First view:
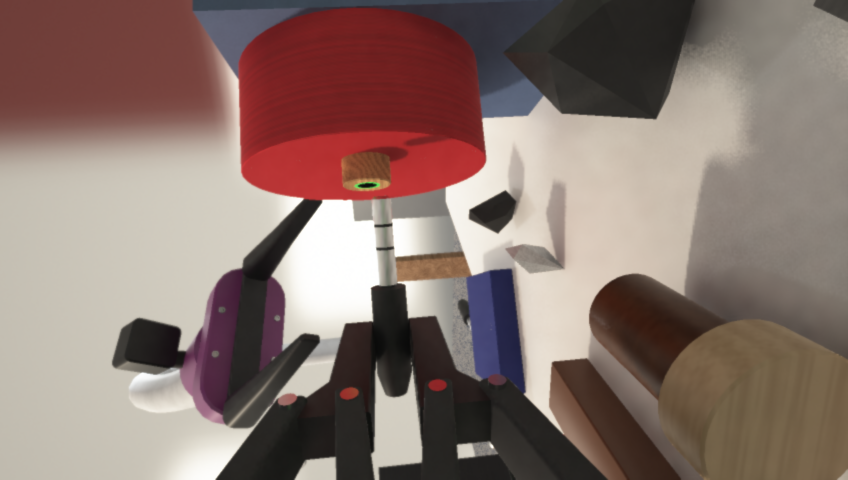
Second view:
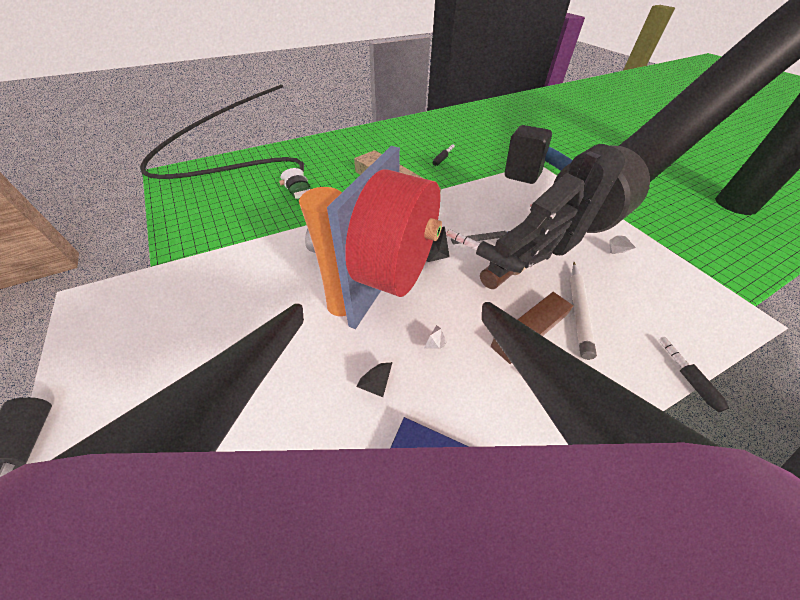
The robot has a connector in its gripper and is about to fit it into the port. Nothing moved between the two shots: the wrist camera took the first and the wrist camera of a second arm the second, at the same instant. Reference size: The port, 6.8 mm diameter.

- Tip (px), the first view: [380, 196]
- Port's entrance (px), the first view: [367, 185]
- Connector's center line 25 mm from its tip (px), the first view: [386, 271]
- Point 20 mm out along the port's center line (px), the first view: [371, 243]
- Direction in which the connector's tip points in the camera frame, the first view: [-0.07, -0.99, -0.09]
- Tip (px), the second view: [447, 232]
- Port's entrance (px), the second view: [438, 231]
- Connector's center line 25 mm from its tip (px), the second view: [474, 245]
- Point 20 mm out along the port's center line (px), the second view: [462, 238]
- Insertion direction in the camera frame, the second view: [-0.91, -0.32, 0.26]
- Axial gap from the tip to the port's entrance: 0.0057 m
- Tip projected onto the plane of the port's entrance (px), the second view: [441, 230]
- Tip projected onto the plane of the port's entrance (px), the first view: [379, 178]
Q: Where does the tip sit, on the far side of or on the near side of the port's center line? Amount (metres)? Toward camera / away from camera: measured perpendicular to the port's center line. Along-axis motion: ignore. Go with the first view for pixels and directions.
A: 0.0075 m to the near side
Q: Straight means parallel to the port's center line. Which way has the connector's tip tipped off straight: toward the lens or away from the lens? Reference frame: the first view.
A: Toward the lens, by 13°.
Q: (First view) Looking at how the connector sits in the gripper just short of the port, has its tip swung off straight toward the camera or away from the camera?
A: Its tip has swung 13° toward the camera.
